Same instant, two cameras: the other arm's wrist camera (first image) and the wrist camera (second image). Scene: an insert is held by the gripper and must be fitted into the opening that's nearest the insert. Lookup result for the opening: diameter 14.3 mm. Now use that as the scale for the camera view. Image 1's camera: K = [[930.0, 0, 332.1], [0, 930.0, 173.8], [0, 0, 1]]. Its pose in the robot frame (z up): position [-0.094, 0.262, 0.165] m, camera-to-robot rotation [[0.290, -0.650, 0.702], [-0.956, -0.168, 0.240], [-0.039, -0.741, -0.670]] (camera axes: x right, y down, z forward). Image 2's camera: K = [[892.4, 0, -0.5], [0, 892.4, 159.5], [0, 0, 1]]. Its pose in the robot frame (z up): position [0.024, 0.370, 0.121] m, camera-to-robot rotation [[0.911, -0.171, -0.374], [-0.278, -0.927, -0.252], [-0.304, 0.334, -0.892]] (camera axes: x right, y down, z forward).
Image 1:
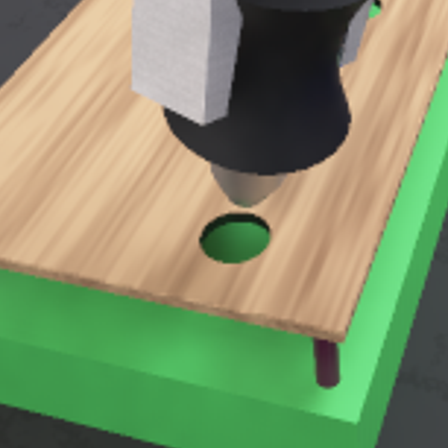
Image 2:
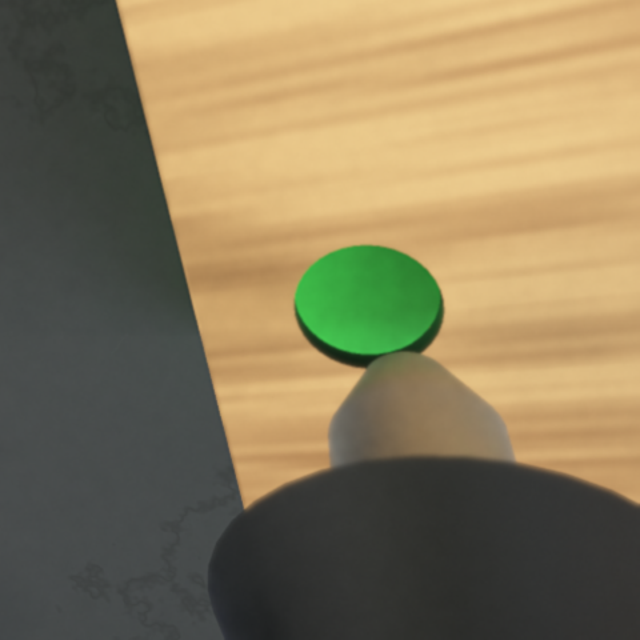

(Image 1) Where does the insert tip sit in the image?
[245, 193]

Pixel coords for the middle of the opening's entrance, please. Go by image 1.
[235, 236]

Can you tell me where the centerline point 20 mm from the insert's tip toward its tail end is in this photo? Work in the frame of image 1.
[256, 118]

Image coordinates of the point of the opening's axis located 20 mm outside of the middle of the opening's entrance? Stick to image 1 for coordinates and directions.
[223, 161]

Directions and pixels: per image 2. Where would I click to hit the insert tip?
[405, 381]

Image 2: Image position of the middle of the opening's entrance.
[367, 308]

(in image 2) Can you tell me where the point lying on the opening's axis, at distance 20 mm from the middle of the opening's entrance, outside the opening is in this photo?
[382, 425]

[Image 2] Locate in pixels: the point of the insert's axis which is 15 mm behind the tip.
[429, 520]

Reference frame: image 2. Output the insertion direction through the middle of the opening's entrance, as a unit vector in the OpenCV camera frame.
[0.30, -0.33, 0.89]

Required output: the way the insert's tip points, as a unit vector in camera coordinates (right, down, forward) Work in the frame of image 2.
[0.24, -0.53, 0.81]

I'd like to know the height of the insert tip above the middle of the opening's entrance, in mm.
10.3

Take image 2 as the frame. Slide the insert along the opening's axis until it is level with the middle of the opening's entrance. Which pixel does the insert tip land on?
[395, 325]

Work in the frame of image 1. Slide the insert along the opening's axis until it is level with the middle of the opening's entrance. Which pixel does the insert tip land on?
[250, 230]

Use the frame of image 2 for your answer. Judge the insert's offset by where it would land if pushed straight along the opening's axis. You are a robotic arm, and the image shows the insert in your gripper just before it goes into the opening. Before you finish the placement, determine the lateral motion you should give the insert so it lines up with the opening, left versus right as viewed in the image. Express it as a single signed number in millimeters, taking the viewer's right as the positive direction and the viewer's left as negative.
-2.4 mm

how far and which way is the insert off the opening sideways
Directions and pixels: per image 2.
2.4 mm right

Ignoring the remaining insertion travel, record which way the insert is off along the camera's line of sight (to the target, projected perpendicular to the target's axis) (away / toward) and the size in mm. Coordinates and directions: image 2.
Away, 2.2 mm

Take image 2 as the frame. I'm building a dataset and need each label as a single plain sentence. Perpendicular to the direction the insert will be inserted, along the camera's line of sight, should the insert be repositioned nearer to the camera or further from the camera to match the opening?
It should be repositioned nearer to the camera.

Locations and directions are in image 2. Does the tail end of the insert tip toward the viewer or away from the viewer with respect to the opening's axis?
Away

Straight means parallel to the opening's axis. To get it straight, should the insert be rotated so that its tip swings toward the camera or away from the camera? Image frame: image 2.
Away from the camera

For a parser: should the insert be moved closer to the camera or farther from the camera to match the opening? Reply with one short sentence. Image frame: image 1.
It should be moved closer to the camera.

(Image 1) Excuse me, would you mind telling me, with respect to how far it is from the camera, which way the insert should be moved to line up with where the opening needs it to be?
Nearer the camera

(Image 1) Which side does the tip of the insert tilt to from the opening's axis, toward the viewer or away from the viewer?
Away

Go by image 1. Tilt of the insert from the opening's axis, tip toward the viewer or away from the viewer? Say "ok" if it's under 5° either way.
Away
